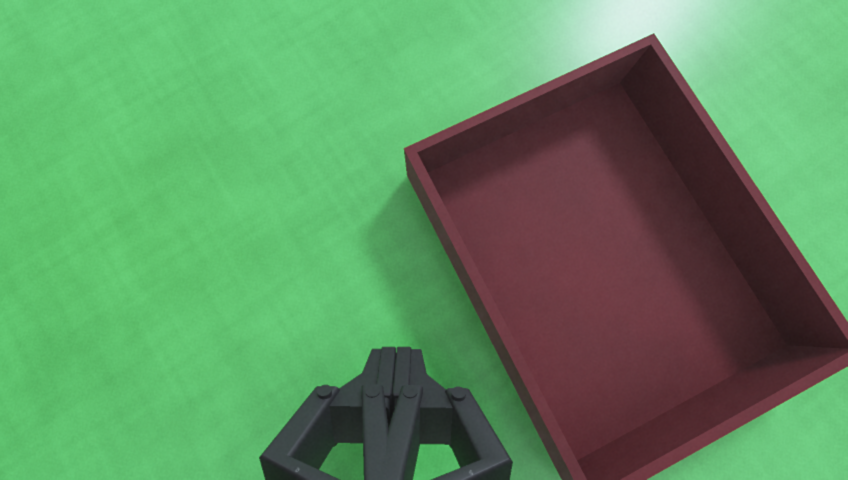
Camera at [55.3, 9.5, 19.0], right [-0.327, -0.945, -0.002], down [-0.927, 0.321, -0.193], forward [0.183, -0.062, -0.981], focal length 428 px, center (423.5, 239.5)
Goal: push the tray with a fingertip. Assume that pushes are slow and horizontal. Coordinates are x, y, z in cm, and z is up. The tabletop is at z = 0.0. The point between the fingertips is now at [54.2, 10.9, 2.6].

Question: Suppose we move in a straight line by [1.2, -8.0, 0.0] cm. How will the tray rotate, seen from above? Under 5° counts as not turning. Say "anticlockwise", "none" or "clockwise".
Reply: none
